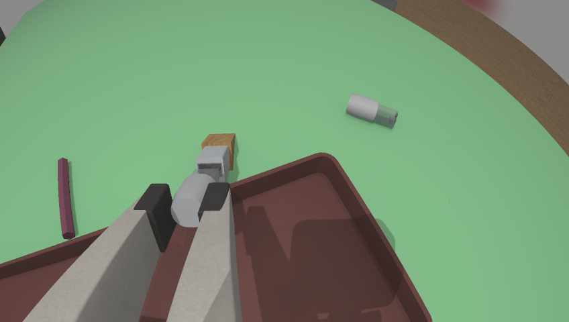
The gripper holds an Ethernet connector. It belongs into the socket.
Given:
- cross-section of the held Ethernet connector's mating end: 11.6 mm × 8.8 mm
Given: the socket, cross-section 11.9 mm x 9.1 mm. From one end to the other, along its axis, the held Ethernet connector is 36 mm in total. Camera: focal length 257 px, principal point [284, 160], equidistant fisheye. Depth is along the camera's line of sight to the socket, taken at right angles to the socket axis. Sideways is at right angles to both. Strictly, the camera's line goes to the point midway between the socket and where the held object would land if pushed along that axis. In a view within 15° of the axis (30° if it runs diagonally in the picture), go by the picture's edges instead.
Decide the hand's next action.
It's lined up and straight, so guide it straight in.
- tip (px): [207, 174]
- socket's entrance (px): [210, 170]
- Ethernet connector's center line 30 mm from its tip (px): [192, 205]
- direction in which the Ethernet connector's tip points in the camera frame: [-0.07, -0.33, 0.94]
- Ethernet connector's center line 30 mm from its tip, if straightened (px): [192, 205]
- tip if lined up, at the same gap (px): [207, 175]
